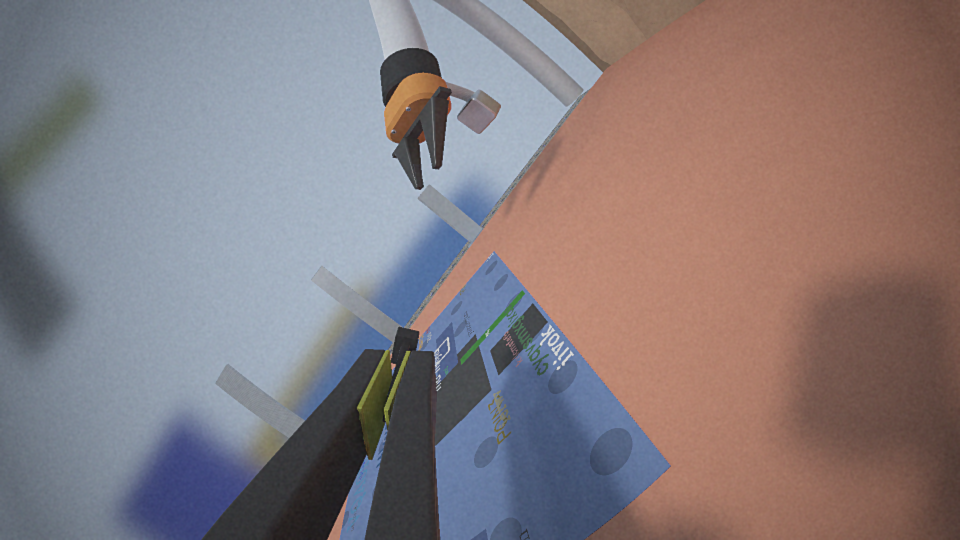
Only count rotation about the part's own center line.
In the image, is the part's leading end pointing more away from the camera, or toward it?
Away
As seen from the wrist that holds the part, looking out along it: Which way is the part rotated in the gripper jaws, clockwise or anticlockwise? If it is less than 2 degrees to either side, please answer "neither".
Clockwise
